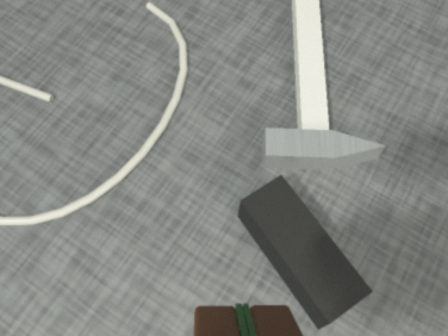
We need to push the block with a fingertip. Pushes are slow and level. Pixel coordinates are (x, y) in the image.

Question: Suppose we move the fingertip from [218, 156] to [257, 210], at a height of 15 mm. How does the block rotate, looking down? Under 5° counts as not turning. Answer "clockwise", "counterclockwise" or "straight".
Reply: straight
